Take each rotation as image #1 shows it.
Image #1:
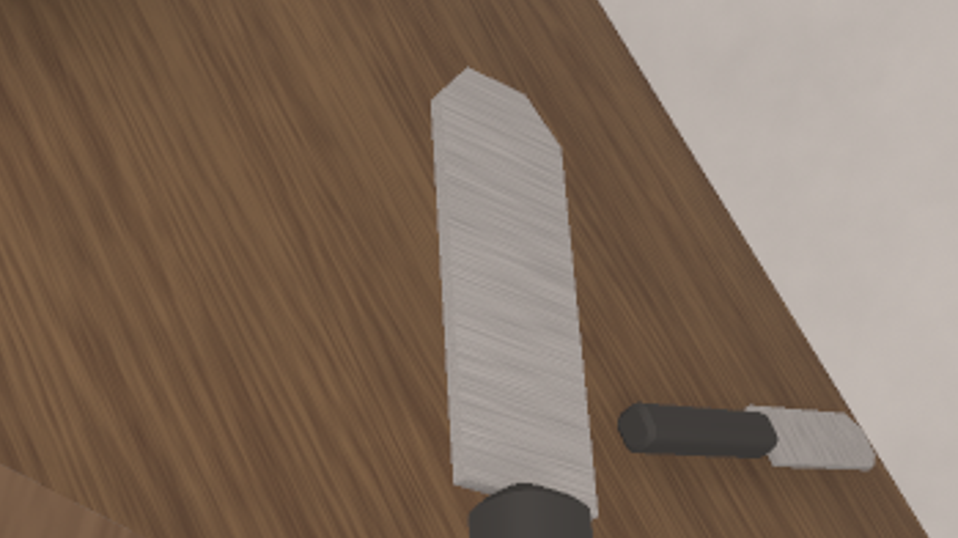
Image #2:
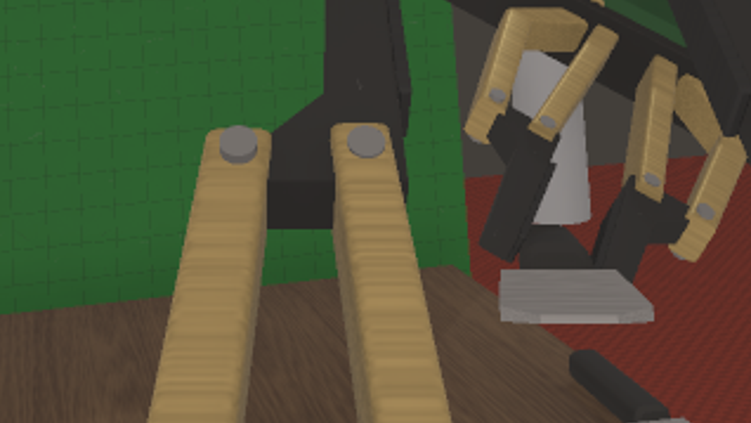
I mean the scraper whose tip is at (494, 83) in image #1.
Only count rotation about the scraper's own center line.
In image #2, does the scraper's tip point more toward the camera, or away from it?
Toward
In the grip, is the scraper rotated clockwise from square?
Yes
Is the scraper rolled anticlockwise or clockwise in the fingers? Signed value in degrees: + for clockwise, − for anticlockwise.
31.5
